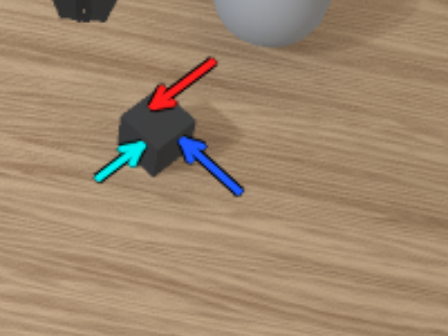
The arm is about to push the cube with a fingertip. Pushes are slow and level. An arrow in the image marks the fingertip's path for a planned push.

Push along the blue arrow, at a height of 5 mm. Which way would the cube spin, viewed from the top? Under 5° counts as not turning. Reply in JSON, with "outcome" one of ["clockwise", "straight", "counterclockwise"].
{"outcome": "counterclockwise"}
